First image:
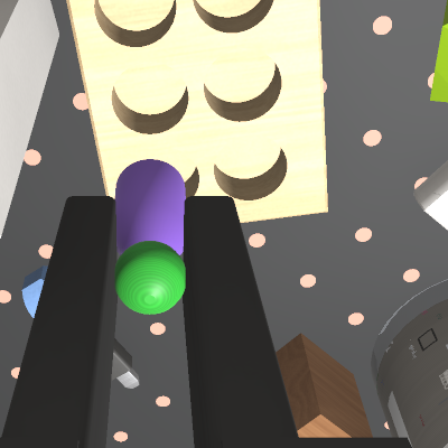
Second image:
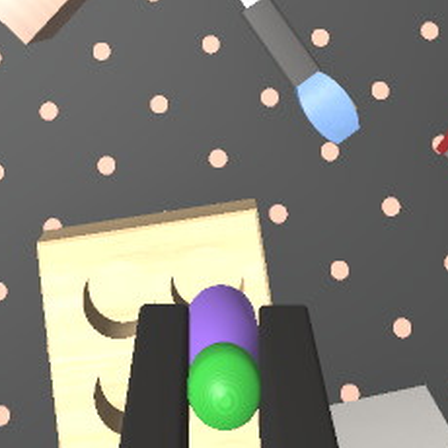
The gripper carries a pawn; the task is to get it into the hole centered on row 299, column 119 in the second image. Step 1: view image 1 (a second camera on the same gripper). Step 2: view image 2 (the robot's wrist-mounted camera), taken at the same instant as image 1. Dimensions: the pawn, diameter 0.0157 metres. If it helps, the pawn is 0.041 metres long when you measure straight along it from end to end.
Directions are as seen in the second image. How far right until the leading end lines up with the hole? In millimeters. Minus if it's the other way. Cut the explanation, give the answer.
-24
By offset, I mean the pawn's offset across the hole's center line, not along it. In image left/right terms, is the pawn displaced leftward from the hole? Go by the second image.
No
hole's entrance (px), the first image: (250, 168)
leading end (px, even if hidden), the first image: (150, 189)
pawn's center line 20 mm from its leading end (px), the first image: (150, 237)
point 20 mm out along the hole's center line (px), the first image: (259, 210)
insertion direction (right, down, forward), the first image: [0.00, -0.54, 0.84]
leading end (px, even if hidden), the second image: (221, 321)
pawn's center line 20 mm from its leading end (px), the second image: (223, 355)
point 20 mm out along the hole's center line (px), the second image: (110, 330)
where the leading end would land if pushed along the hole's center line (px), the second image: (220, 303)
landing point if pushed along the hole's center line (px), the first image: (150, 165)
